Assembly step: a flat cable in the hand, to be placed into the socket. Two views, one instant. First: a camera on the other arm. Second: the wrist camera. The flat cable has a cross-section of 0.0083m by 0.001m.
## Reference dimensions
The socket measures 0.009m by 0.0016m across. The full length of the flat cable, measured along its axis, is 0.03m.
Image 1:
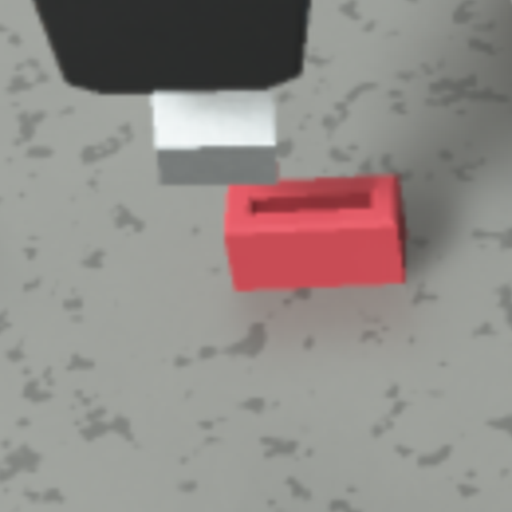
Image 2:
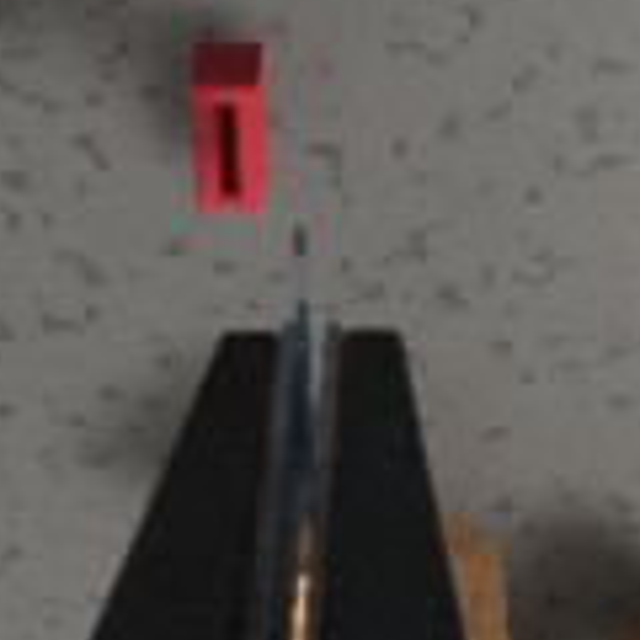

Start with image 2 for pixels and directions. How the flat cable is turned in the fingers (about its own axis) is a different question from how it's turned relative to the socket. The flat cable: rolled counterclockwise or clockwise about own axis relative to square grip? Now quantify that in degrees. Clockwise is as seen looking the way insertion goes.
0°
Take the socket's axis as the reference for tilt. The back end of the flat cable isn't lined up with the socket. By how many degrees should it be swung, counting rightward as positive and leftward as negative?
-3°
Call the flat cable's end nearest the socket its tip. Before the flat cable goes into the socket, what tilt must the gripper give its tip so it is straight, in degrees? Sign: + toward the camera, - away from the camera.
+6°
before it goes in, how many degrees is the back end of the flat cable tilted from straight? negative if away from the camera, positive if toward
+6°
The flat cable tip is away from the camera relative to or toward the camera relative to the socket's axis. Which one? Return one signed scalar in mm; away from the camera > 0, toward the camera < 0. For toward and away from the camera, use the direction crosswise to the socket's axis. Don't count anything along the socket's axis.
5
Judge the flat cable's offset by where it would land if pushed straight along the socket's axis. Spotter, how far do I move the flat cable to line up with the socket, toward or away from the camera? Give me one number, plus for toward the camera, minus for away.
+5 mm
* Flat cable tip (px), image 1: (218, 180)
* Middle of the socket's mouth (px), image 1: (311, 200)
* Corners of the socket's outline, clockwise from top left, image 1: (251, 195), (371, 189), (370, 205), (250, 211)
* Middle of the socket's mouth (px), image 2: (226, 152)
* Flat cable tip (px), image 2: (301, 270)
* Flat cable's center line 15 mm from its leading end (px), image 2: (306, 391)
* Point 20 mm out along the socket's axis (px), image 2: (206, 317)
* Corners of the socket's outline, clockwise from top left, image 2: (214, 106), (234, 107), (238, 195), (219, 195)
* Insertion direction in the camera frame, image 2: [-0.03, -0.52, 0.85]
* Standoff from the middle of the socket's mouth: 8 mm
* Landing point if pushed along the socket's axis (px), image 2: (304, 203)
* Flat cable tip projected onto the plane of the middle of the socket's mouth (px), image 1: (234, 264)
